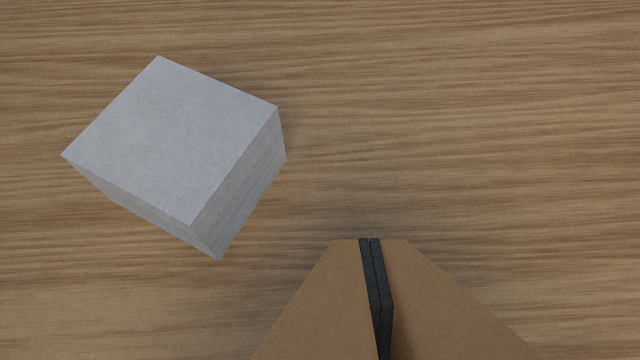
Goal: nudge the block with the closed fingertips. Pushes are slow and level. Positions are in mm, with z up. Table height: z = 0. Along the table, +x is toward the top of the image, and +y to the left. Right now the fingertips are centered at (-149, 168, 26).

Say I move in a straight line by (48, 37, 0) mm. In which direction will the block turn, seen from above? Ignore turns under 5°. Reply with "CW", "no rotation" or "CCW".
CCW

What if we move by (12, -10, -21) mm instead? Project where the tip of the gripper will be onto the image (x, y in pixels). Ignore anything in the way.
(392, 247)

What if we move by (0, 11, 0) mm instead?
(321, 266)

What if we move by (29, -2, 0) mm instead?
(367, 164)
